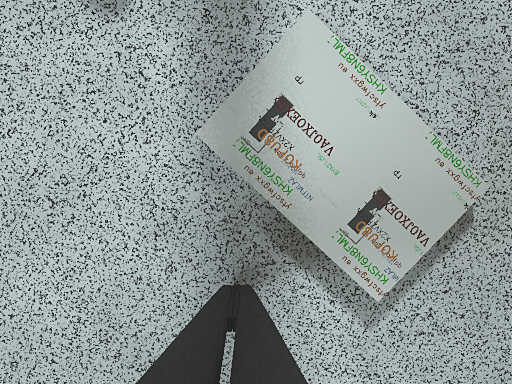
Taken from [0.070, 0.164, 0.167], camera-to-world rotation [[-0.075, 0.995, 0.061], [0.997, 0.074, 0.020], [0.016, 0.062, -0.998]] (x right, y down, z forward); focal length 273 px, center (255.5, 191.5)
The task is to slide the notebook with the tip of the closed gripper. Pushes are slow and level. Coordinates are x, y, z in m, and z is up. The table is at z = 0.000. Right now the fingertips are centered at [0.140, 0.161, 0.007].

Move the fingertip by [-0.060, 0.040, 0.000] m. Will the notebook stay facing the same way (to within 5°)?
Yes.
